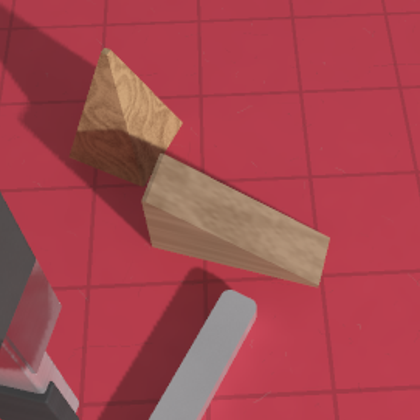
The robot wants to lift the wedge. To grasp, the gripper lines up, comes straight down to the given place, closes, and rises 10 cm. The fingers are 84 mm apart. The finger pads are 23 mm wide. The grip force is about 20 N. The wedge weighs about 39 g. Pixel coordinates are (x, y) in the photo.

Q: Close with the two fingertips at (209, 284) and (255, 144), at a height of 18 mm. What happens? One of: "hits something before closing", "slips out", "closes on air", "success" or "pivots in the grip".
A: success
